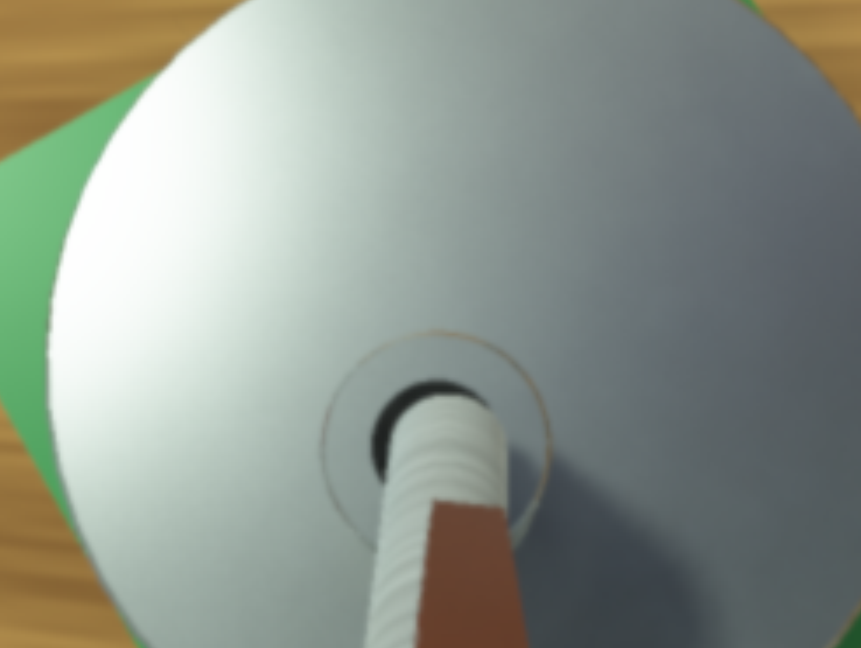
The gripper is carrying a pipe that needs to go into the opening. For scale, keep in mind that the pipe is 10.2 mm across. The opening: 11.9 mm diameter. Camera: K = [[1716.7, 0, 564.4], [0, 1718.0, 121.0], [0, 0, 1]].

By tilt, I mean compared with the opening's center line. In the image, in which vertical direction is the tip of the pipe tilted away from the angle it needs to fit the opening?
Up
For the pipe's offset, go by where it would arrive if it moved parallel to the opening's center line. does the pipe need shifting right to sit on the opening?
no
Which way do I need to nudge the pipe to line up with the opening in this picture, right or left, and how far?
Left, 1.3 mm
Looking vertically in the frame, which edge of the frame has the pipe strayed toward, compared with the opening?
The bottom edge
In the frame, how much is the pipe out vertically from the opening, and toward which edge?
0.9 mm, toward the bottom edge
